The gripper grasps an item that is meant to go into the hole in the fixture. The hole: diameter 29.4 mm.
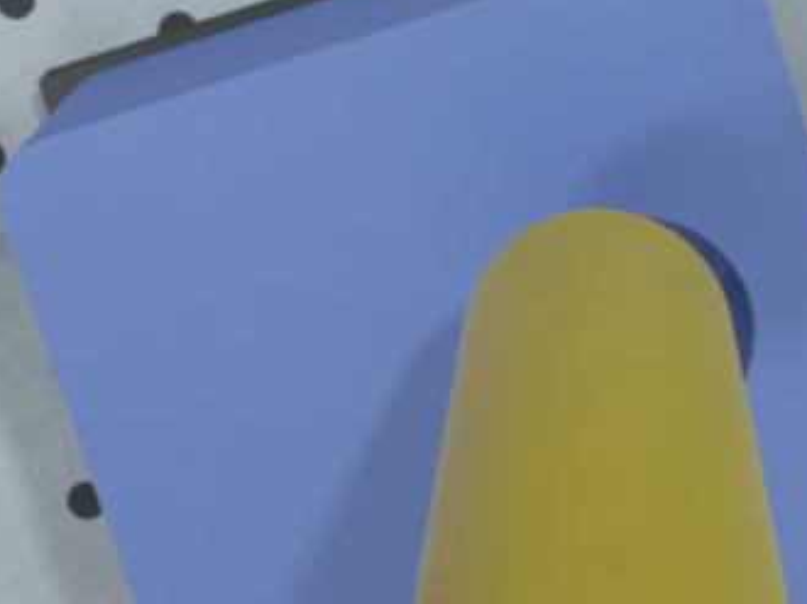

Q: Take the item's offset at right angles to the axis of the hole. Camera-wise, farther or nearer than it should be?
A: Nearer

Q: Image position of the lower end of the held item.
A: (598, 342)

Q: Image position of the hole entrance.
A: (635, 334)

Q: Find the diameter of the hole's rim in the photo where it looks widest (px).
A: 239

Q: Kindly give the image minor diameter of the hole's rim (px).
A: 232

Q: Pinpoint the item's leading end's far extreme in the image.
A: (612, 474)

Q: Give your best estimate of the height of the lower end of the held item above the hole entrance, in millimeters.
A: 21

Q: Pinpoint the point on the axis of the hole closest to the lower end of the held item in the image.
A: (648, 433)

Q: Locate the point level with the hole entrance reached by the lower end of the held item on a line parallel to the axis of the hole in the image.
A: (591, 254)

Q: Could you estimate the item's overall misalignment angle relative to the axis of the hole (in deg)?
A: 2.3

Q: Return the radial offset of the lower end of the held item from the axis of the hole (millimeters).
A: 11
